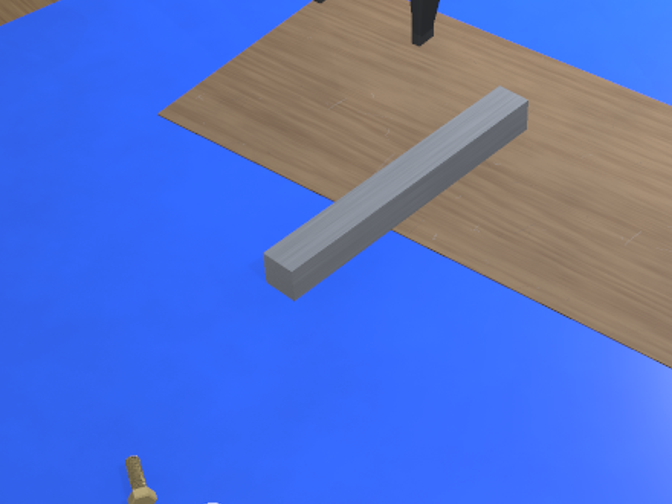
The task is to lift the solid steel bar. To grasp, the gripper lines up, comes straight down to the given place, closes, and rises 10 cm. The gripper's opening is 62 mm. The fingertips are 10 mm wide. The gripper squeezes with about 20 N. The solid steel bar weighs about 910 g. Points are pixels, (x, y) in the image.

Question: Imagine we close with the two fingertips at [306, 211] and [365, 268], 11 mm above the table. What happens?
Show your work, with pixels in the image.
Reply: Way in: clear.
The fingers overlap it by 13 mm from their tips.
Width at the pads: 26 mm
Once gripped, the pads press on it about 10° from head-on.
Weight: about 910 g
Center of mass: [402, 187], 60 mm horizontally from the middle of where it's gripped
That's more twist than the pads can resist.
Answer: It swings in the fingers, since they grip too far from its center of mass.
